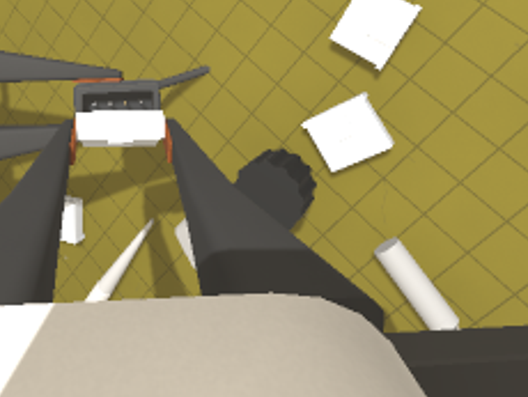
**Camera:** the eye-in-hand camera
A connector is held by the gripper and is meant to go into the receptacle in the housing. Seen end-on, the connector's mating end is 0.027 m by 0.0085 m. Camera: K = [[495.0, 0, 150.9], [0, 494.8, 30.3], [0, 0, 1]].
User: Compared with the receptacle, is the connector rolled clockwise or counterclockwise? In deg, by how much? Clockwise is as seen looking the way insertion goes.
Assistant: Clockwise, 2 degrees
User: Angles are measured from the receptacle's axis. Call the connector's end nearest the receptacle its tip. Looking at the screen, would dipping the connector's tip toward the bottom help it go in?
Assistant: No
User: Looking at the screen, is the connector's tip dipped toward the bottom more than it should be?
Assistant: Yes
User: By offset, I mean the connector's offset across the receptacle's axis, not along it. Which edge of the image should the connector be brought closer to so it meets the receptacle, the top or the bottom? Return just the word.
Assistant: top
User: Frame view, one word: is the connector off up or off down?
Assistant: down
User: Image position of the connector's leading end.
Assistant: [119, 134]
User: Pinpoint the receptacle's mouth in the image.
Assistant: [117, 103]
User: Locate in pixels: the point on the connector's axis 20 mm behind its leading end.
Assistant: [120, 126]
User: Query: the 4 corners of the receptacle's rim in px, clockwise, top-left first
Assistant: [81, 93], [153, 89], [154, 113], [81, 117]
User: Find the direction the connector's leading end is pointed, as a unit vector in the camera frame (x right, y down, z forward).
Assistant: [-0.07, 0.34, 0.94]
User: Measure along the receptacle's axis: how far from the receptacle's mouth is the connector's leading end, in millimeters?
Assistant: Hard to tell when looking along the axis: probably 0 to 13 mm. A look from the side would settle it.
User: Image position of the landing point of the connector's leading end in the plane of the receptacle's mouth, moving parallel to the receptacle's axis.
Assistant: [119, 133]
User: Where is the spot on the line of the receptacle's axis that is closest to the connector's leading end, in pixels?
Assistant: [118, 104]
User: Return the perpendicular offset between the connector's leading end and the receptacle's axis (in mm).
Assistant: 11.4 mm
